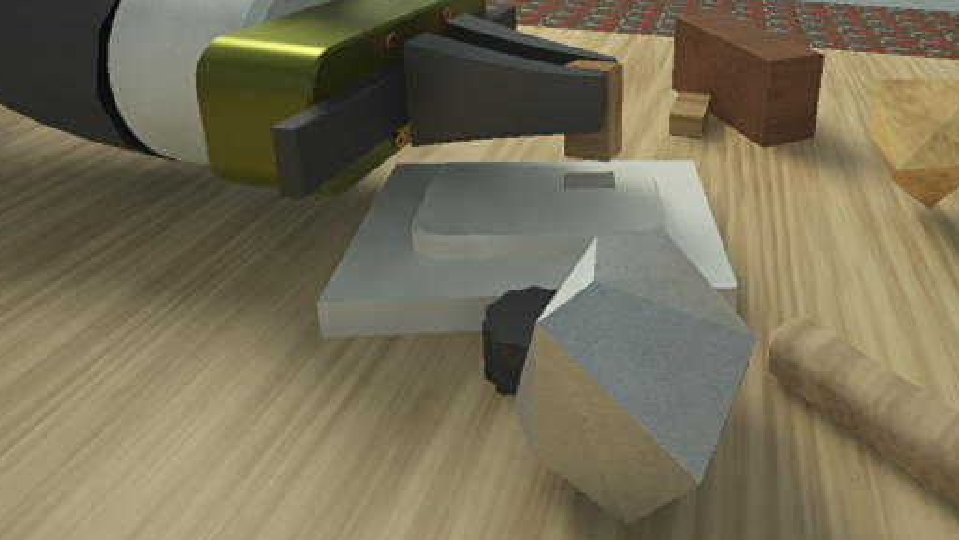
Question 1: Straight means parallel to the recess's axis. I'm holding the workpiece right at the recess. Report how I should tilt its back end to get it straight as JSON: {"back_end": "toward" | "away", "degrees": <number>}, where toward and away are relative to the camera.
{"back_end": "toward", "degrees": 7}

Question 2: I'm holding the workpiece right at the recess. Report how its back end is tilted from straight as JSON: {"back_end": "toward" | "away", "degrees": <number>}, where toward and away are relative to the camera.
{"back_end": "away", "degrees": 7}

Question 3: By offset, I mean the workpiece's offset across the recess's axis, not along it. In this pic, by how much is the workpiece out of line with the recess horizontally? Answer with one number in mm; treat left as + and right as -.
-1 mm

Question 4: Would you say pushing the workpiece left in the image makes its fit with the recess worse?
No
